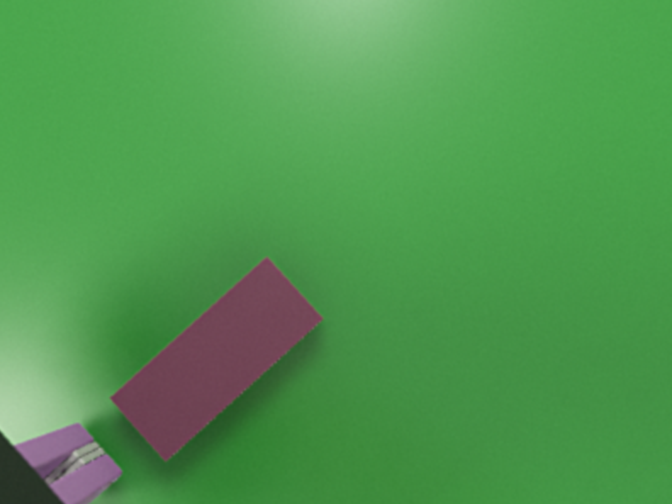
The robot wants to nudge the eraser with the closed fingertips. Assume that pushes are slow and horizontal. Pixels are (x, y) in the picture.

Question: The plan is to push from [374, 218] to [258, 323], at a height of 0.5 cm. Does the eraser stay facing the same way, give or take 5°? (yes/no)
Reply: yes
